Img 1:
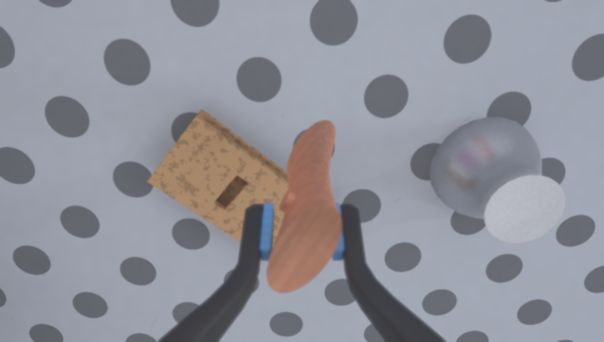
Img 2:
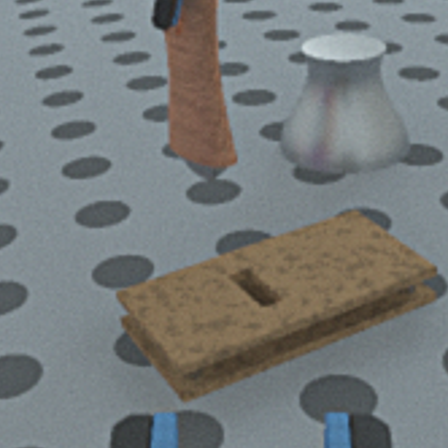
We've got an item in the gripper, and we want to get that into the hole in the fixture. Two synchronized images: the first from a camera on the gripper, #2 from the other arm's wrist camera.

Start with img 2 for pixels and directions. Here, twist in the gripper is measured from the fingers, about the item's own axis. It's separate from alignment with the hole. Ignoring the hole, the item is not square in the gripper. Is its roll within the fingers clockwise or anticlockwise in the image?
Clockwise
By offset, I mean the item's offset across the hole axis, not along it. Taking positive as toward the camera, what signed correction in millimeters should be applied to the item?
+41.6 mm
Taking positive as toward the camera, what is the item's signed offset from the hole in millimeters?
-41.6 mm
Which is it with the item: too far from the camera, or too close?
Too far from the camera, 41.6 mm.
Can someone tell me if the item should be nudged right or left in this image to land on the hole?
It should be nudged right.
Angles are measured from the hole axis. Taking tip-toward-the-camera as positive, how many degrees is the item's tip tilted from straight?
-3 degrees
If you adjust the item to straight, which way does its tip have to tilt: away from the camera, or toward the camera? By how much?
Toward the camera, 3 degrees
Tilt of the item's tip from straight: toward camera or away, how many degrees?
Away, 3°
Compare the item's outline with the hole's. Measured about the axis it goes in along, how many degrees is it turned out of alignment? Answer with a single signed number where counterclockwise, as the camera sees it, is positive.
+11 degrees
